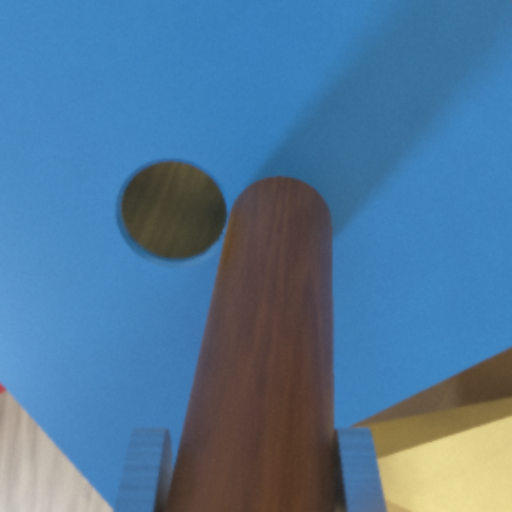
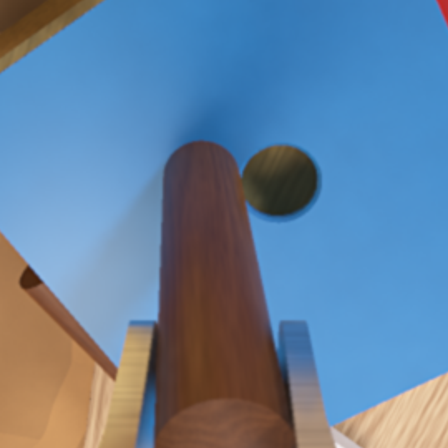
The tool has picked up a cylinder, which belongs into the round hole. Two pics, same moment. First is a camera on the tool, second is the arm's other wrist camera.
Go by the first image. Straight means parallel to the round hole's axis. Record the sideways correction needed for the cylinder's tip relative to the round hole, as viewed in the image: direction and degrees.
Left, 3°
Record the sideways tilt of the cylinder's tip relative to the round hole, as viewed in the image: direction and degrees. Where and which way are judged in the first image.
Right, 3°
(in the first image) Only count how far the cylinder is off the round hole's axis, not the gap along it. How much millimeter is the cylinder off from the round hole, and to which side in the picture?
17.6 mm to the right
